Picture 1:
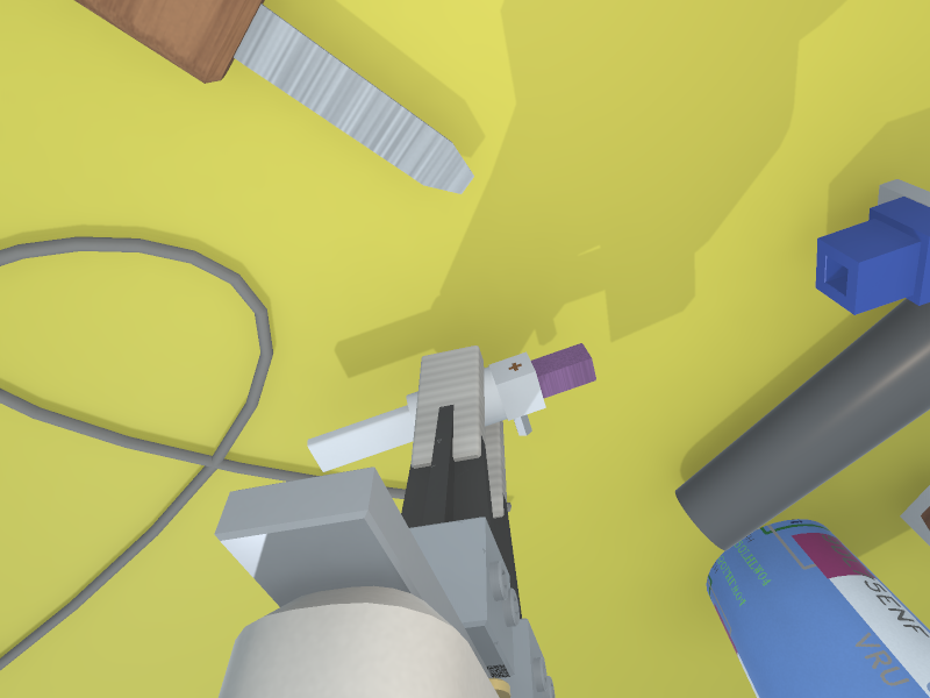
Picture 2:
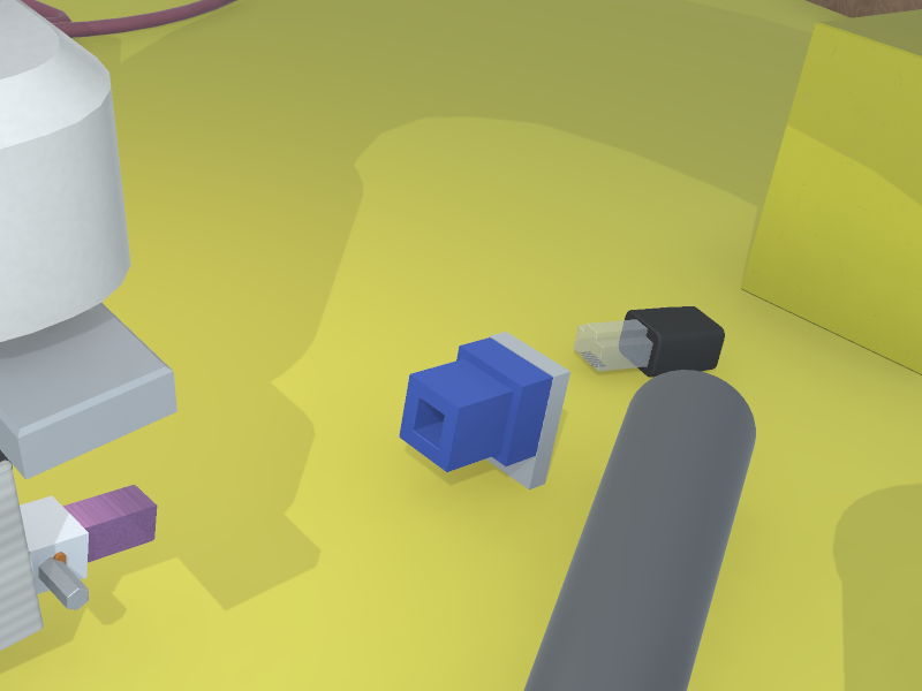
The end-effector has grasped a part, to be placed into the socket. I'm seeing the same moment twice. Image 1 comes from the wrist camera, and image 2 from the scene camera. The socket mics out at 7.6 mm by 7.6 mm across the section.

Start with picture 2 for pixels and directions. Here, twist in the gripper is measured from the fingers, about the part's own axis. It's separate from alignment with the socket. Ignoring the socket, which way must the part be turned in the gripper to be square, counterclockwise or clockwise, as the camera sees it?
It must be turned clockwise in the gripper.
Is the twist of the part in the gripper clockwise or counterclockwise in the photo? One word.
counterclockwise
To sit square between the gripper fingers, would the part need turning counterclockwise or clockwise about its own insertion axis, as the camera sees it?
Clockwise
